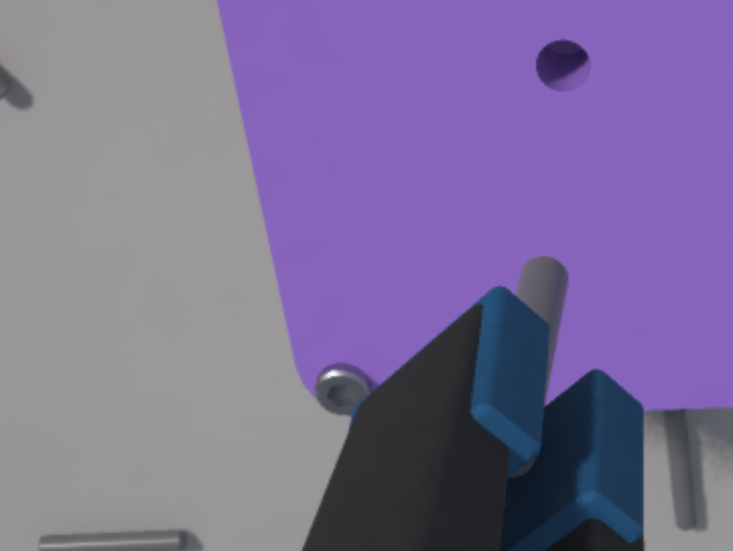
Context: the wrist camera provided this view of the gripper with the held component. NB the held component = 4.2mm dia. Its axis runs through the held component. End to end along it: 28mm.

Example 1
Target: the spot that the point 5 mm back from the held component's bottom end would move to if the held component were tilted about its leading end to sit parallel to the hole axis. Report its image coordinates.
(542, 307)
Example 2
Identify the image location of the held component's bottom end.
(544, 276)
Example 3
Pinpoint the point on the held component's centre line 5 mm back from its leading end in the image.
(538, 304)
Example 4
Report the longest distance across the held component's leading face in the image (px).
39 px
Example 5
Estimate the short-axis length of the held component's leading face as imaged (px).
34 px
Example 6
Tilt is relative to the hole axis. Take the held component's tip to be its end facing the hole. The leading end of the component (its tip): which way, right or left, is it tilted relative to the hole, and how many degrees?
Right, 4°
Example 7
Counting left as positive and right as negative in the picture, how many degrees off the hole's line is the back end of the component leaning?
4°
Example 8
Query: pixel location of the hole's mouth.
(563, 66)
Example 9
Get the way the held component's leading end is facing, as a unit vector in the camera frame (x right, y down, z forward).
[0.06, -0.58, 0.81]
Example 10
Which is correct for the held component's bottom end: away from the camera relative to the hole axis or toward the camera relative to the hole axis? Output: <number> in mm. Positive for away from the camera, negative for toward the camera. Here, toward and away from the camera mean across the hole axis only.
+0.4
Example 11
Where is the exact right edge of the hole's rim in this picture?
(590, 68)
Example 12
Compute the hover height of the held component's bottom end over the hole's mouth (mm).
41.9 mm
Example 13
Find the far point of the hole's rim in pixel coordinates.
(561, 91)
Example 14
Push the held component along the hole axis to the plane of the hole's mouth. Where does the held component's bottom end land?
(559, 69)
